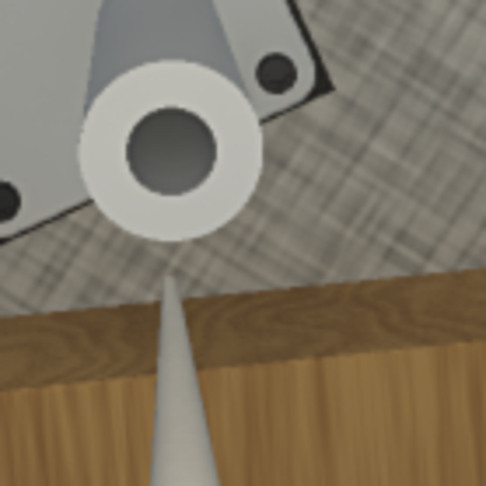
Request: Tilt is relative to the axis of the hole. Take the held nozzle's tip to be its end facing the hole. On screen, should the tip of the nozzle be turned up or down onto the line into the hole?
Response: down
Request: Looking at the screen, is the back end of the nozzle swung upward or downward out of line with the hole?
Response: downward
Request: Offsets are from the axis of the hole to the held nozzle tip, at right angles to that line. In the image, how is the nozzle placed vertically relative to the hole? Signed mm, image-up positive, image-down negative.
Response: -8 mm
